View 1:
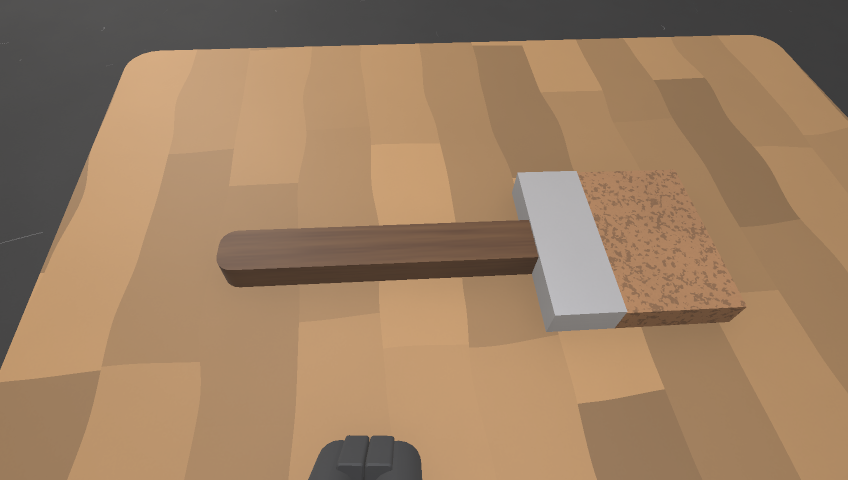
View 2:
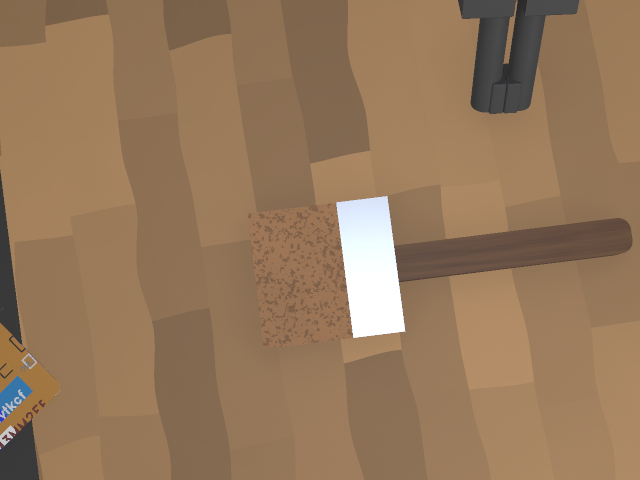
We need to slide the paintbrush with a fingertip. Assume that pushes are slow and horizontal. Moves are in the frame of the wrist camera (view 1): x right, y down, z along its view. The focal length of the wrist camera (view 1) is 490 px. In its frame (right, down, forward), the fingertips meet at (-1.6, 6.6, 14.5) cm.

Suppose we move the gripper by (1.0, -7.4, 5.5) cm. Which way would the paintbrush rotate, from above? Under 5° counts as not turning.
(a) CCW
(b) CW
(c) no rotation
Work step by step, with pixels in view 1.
The push goes from (369, 463) to (409, 221).
In view 1, it goes mostly up.
The center of mass is at (537, 246).
The push's line passes left of the center of mass.
Pushing up, left of the center of mass, turns it clockwise.
Answer: b
